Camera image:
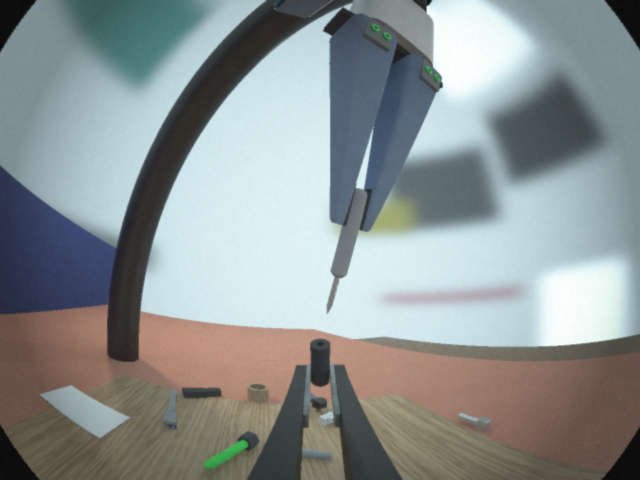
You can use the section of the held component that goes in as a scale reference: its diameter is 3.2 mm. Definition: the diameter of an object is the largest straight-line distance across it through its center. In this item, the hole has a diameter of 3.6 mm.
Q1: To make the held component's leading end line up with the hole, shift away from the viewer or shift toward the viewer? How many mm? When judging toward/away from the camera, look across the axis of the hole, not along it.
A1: toward, 14.8 mm

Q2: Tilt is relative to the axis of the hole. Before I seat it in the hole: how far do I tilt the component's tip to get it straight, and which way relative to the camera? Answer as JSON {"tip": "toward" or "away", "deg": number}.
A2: {"tip": "away", "deg": 6}

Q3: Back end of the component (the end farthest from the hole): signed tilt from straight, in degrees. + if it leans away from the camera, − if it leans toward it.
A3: 6°

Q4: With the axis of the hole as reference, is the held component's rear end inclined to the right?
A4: yes

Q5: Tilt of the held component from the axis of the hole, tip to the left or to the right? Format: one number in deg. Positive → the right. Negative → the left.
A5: -14
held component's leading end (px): (327, 314)
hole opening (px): (320, 343)
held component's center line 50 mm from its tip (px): (352, 221)
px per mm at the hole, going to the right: 2.1
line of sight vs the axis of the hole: 56 degrees
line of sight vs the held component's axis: 70 degrees
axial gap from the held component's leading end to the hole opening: 9.2 mm
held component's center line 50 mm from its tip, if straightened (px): (327, 218)
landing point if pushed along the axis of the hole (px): (326, 328)
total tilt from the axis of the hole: 15 degrees
